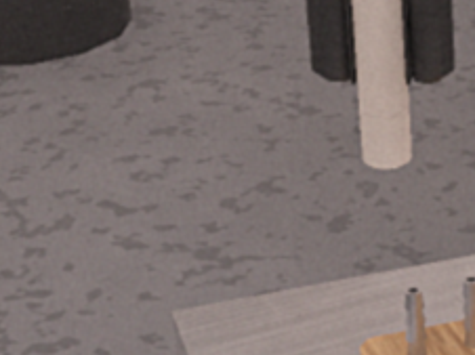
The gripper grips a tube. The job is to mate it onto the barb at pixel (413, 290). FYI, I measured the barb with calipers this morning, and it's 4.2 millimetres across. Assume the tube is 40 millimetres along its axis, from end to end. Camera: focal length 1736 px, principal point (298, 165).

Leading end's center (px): (387, 157)
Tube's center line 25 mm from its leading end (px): (379, 32)
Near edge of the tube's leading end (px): (387, 169)
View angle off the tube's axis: 62 degrees
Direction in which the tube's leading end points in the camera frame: [0.08, 0.88, 0.47]
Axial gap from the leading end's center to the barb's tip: 30.9 mm
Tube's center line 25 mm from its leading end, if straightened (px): (378, 28)
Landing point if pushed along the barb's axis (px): (396, 306)

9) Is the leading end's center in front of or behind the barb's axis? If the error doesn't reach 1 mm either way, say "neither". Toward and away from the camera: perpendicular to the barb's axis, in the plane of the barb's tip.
In front

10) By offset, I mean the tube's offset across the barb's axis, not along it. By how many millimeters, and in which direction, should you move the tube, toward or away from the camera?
6.2 mm away from the camera

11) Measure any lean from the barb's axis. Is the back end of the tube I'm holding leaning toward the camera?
Yes.

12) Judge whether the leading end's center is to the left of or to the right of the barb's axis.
Left
